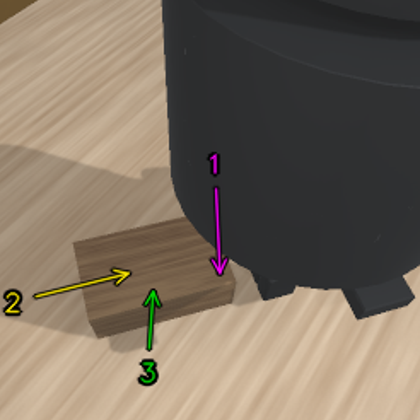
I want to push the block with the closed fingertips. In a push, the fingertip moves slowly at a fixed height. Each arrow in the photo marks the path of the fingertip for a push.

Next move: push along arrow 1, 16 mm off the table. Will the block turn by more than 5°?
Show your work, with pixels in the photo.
The push goes from (216, 188) to (219, 273).
In the photo, it goes mostly down.
The center of mass is at (154, 273). Projected to the push's height, it's at (153, 266).
The push's line passes right of the center of mass.
Pushing down, right of the center of mass, turns it clockwise.
Answer: Yes.
